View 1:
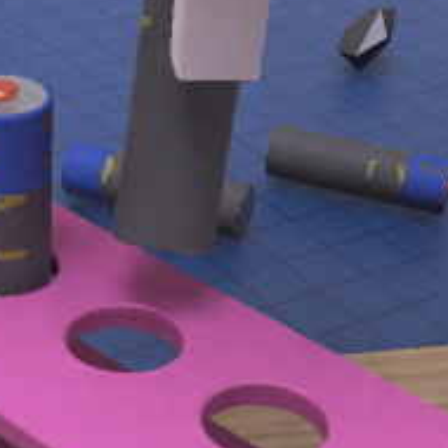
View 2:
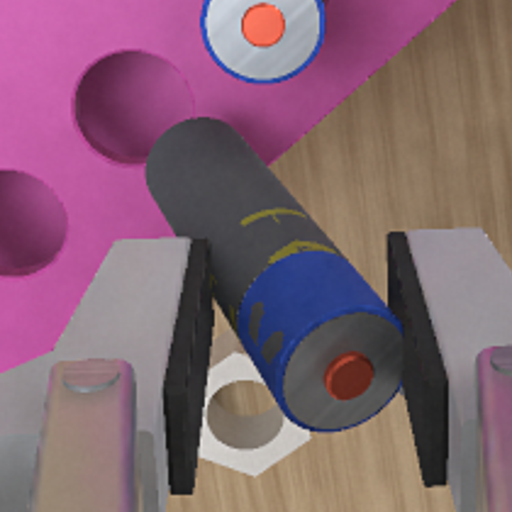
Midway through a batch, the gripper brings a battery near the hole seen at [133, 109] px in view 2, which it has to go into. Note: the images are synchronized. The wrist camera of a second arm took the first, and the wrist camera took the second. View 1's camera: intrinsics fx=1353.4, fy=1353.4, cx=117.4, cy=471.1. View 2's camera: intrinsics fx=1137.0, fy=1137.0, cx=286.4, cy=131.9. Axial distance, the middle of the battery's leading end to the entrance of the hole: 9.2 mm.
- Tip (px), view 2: (196, 166)
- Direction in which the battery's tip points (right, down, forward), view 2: [-0.35, -0.37, 0.86]
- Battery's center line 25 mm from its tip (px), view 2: (259, 252)
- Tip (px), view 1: (162, 244)
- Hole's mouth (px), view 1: (124, 336)
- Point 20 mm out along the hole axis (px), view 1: (131, 207)
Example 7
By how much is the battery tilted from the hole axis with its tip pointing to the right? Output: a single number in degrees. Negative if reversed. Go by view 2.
-21.4
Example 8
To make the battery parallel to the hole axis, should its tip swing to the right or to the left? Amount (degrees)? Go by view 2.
Right, 21.4 deg
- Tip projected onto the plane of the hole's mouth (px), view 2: (201, 145)
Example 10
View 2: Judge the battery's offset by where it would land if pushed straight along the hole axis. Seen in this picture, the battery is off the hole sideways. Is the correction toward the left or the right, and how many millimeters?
Toward the left, 11 mm
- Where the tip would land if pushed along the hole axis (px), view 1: (158, 300)
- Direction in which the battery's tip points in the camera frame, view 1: [-0.14, 0.94, 0.32]
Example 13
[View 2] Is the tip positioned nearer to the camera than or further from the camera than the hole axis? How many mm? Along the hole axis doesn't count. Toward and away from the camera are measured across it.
Further, 2 mm
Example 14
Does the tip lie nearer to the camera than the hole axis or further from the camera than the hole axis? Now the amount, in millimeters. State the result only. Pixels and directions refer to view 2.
Further, 2 mm
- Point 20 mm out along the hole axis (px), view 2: (113, 152)
